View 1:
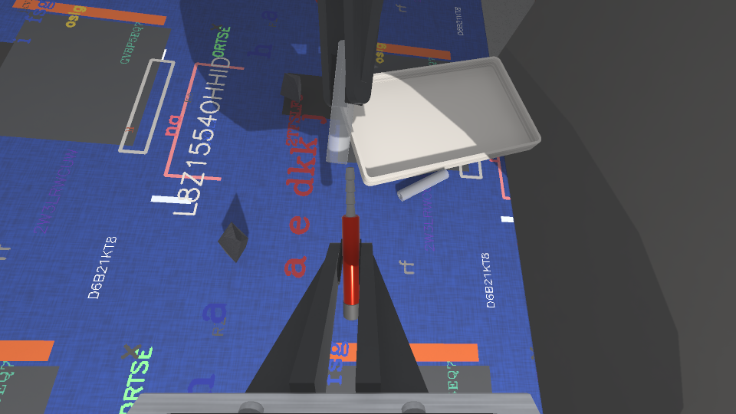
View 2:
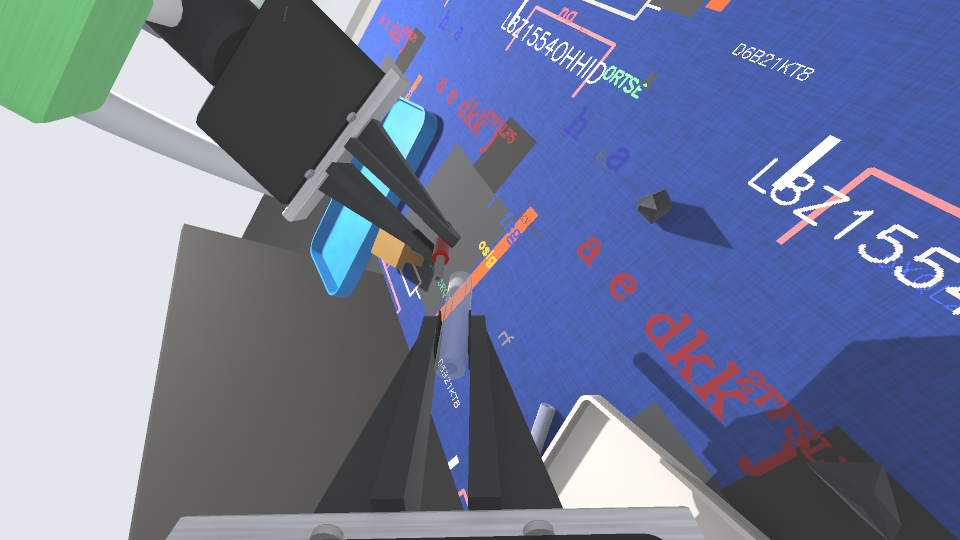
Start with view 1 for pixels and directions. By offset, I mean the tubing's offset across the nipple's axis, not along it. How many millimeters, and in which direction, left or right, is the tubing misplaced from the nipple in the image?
5.7 mm, left
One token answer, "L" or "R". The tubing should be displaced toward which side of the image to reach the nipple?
R
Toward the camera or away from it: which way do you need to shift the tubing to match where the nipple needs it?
Toward
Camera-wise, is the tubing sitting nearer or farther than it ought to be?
farther
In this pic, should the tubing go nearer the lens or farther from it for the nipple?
Nearer
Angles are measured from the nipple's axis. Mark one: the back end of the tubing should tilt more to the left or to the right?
left
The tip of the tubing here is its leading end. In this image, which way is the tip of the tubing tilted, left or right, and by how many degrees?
Left, 8 degrees
